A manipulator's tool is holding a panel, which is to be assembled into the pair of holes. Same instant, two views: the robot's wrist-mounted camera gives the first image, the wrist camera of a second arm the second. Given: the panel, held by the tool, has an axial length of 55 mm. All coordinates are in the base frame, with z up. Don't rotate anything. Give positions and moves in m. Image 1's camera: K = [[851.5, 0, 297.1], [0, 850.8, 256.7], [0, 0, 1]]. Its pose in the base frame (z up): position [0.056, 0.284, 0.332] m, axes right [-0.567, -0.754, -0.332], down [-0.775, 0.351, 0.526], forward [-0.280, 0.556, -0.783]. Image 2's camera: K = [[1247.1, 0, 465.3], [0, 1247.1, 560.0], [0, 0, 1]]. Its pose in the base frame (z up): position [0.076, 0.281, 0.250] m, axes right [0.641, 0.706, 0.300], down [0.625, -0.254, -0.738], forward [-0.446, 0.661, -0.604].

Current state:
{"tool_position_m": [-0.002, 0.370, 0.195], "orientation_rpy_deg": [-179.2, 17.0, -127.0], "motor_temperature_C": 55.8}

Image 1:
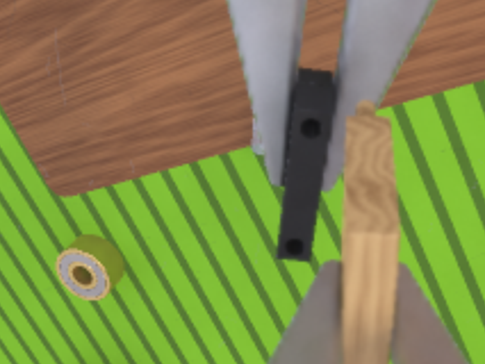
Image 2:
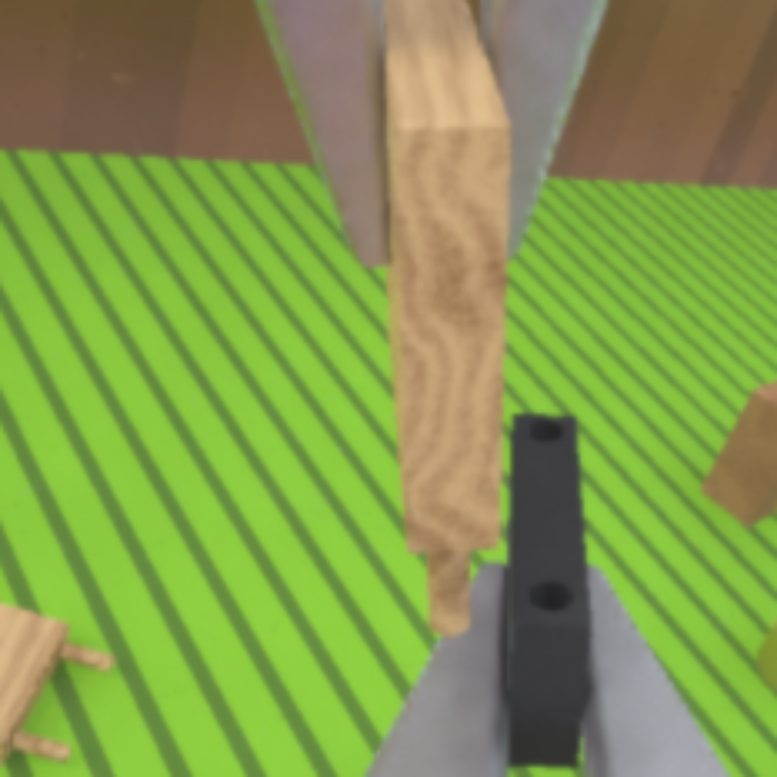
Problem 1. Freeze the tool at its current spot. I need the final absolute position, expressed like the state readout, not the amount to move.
[-0.002, 0.370, 0.195]
